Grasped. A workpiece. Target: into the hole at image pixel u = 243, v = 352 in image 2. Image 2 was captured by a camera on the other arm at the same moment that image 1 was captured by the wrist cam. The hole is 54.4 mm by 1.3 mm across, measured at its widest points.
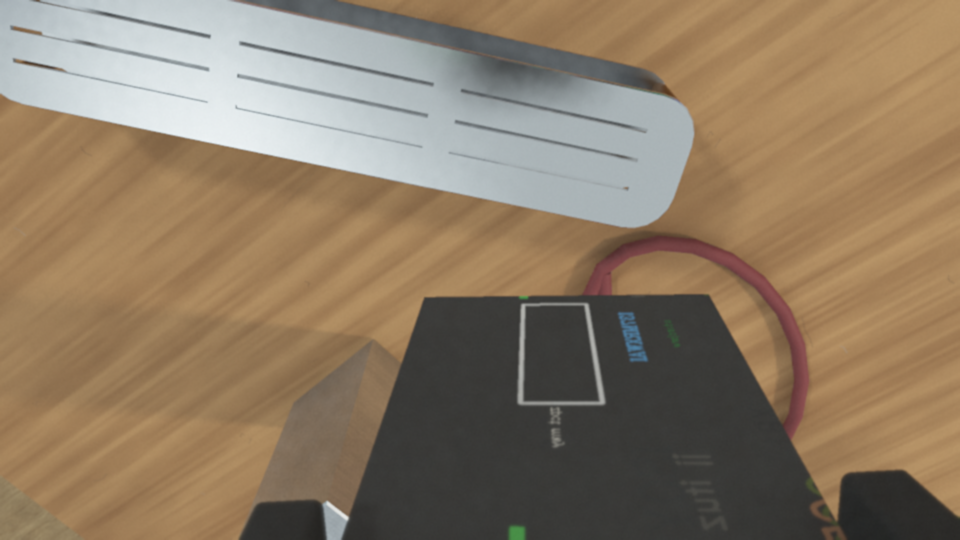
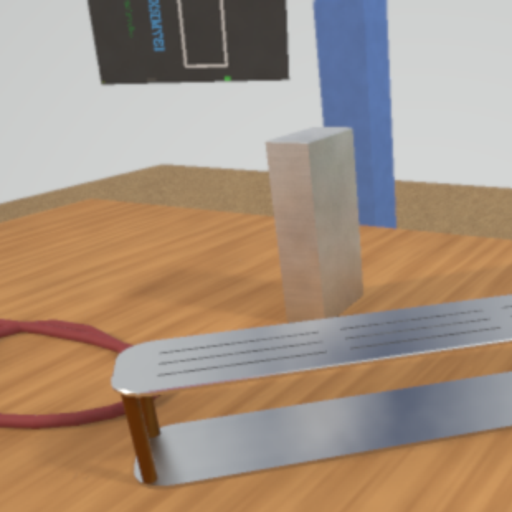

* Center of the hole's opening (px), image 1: (547, 141)
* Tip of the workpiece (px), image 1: (564, 297)
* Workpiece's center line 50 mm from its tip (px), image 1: (579, 451)
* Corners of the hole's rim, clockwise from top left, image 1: (458, 120), (634, 157), (633, 161), (457, 124)
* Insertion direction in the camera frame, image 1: [0.03, -0.45, 0.89]
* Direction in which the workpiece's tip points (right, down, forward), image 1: [0.07, -0.36, 0.93]
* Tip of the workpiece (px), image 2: (200, 82)
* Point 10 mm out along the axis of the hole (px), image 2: (238, 324)
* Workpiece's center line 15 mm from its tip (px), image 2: (195, 24)
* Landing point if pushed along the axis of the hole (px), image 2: (242, 346)
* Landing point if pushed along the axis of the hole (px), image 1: (542, 158)
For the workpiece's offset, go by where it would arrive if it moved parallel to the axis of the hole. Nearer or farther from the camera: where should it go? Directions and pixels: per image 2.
nearer
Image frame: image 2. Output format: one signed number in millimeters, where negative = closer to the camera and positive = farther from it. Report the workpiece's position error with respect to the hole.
5
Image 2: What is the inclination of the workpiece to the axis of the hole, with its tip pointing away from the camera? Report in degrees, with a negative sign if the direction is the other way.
5
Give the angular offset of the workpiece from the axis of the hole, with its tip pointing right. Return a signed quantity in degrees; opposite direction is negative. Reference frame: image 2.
-3
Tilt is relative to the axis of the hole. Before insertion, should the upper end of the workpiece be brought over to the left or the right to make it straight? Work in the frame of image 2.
left
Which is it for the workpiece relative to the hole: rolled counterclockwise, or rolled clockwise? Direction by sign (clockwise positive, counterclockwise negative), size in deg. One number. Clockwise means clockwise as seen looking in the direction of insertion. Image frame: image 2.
-14
